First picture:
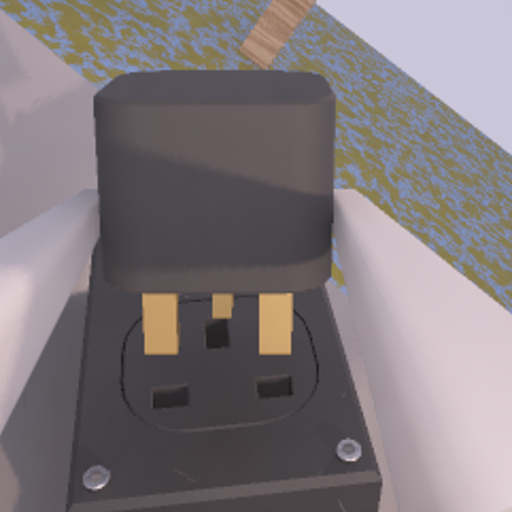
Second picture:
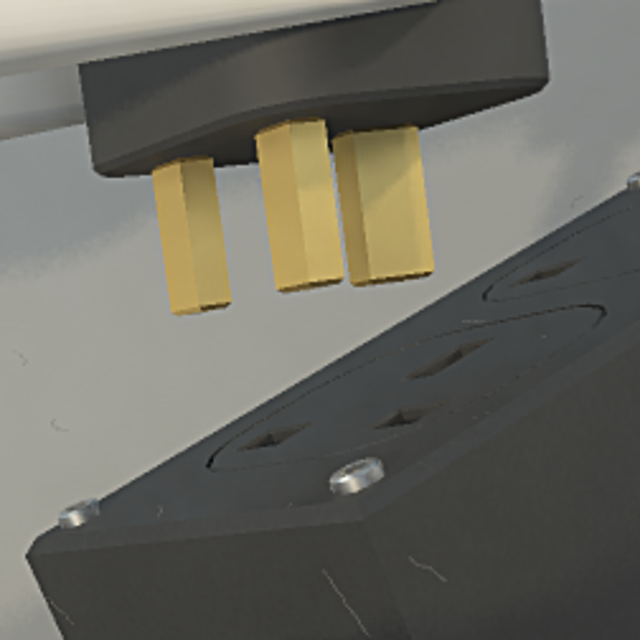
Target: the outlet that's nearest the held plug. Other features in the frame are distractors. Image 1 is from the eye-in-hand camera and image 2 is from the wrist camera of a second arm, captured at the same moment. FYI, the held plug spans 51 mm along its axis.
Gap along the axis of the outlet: 12.7 mm
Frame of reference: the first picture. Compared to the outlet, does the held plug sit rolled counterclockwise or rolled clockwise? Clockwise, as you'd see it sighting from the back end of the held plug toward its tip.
Clockwise
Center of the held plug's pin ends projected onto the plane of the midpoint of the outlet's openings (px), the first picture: (222, 369)
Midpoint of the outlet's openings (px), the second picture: (399, 388)
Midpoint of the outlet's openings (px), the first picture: (219, 356)
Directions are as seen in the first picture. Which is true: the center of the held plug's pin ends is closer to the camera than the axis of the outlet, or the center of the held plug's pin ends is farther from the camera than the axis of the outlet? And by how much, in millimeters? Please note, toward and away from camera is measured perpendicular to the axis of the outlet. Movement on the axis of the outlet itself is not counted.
Closer, 3.7 mm
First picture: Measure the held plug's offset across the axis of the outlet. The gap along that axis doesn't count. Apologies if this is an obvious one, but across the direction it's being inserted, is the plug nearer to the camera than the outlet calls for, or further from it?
nearer
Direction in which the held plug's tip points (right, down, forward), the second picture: [0.15, 0.98, 0.15]
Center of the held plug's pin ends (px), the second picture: (332, 290)
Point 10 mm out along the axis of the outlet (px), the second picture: (364, 301)
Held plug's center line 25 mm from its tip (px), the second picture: (300, 42)
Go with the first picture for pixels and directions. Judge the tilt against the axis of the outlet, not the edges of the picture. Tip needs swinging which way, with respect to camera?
Away from the camera.
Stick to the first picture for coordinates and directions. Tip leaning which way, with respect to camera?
Toward the camera.
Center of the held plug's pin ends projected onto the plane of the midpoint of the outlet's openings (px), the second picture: (378, 402)
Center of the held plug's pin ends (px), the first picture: (221, 327)
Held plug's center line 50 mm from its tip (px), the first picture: (217, 90)
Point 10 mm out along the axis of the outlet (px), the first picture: (217, 324)
